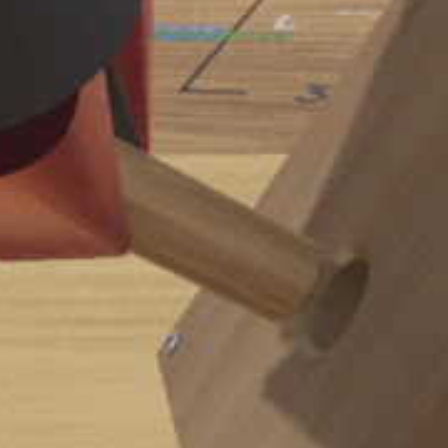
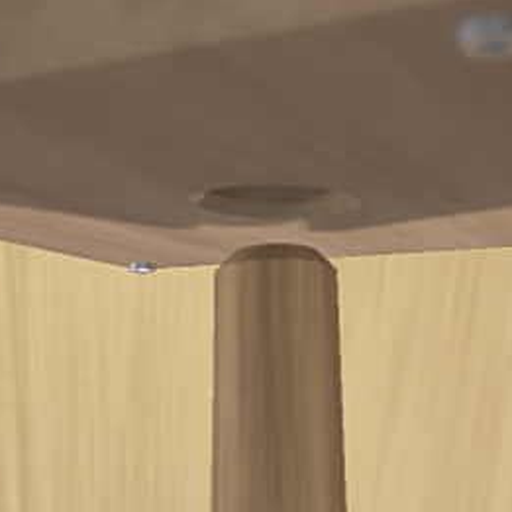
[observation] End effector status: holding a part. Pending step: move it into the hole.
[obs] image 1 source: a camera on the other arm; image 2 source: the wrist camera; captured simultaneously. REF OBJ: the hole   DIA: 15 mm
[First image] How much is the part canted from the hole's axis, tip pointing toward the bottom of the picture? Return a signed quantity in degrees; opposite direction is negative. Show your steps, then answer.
Tip at [302, 286]
20 mm back along its center line: [186, 227]
If it were straight, that would be at [182, 228]
The difference has a component of 2.7 px toward the top of the picture
At about 7.31 px/mm, that's 2.7 / 7.31 = 0.4 mm
Its back end leans asin(0.4 / 20) = 1° that way, so its tip points toward the bottom of the picture
=> 1

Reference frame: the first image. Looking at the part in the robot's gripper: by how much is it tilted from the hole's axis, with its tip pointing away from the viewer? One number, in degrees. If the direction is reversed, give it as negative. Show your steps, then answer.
If it were straight, the part would be seen about 67° from end-on
It's seen about 63° from end-on
Its back end leans 67 - 63 = 4° toward the viewer, so its tip points away from the viewer
=> 4
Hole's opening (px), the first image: [332, 300]
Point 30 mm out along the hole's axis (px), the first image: [152, 213]
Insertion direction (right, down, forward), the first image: [0.76, 0.44, 0.47]
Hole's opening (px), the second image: [276, 203]
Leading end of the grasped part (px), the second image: [275, 252]
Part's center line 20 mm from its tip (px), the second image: [278, 460]
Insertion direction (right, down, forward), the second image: [0.02, -0.93, 0.37]
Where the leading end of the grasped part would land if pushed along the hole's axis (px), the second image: [276, 203]
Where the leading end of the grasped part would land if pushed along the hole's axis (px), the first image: [332, 300]
